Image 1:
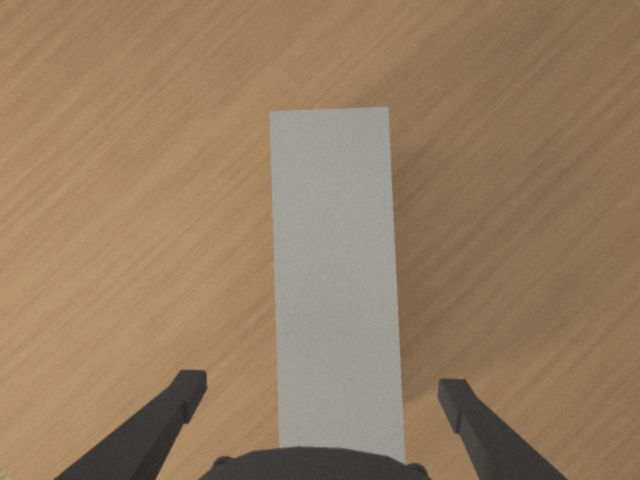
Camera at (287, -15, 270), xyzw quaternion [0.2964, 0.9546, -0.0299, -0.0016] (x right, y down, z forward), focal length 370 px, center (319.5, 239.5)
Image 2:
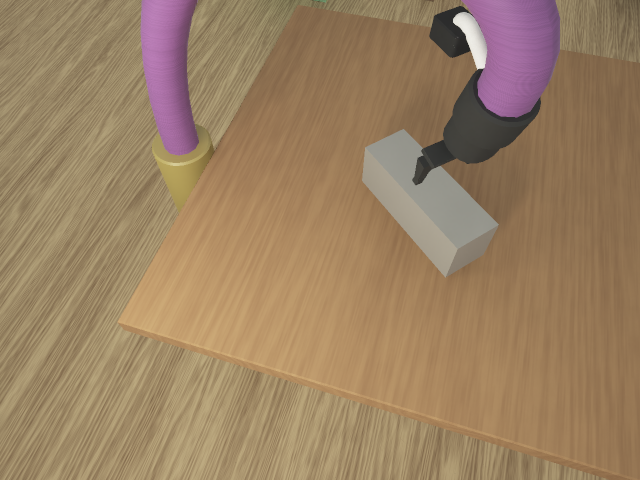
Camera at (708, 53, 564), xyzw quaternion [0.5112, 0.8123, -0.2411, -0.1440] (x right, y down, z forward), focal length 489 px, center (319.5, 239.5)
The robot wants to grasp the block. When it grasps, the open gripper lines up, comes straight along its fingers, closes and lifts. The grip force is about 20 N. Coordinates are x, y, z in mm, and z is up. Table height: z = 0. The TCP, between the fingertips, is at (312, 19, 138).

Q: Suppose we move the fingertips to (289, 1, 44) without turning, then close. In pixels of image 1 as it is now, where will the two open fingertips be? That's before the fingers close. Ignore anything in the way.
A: (272, 283) and (404, 287)

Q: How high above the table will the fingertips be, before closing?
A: 44 mm

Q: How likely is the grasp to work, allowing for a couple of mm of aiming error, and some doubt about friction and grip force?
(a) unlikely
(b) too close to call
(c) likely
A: c

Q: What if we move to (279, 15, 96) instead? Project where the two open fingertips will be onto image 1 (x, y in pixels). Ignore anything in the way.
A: (291, 302) and (464, 307)

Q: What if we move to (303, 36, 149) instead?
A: (249, 420) and (503, 429)

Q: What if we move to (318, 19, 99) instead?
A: (224, 359) and (401, 365)
